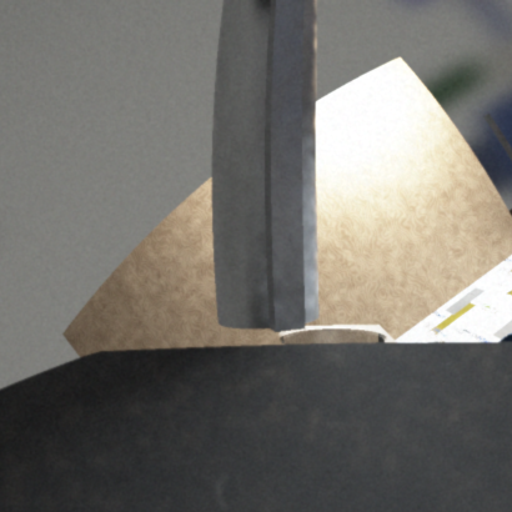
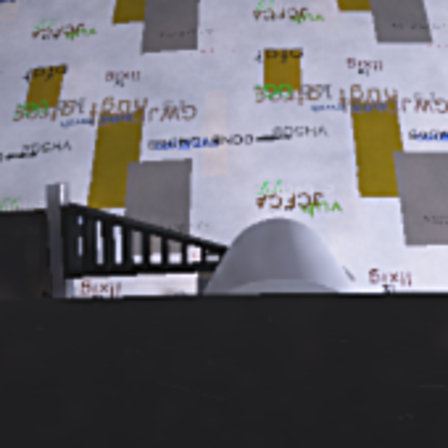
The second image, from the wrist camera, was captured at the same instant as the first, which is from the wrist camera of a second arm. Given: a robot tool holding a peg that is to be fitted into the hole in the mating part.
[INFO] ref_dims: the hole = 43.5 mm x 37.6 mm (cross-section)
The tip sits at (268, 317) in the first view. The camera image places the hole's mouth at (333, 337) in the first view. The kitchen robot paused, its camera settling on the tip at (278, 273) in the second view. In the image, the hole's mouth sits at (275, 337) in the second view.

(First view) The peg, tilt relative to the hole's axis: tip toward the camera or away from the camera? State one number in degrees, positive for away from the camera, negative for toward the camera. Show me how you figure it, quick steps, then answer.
Tip at (268, 317)
50 mm back along its center line: (264, 180)
If it were straight, that would be at (265, 182)
The difference has a component of 1.8 px toward the camera
At about 0.71 px/mm, that's 1.8 / 0.71 = 2.5 mm
Its back end leans asin(2.5 / 50) = 3° that way, so its tip points away from the camera
=> 3

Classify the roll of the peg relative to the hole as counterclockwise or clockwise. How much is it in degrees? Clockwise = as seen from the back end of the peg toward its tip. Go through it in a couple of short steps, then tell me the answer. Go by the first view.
Across its tip, its midline runs from (219, 323) to (314, 313)
Matched to the hole, that would run from (220, 319) to (318, 316)
So it's rolled about 24° counterclockwise
=> 24 degrees counterclockwise

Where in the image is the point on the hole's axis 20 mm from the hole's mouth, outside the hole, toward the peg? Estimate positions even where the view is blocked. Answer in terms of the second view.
(279, 351)

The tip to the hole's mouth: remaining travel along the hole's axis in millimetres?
7.7 mm

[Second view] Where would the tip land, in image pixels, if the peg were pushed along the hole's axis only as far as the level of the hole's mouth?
(277, 270)

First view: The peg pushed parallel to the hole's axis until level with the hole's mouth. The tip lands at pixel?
(269, 338)

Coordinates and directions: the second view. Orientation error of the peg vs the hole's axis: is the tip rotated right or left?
right

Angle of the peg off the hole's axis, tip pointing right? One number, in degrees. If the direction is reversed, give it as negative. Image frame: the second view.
3
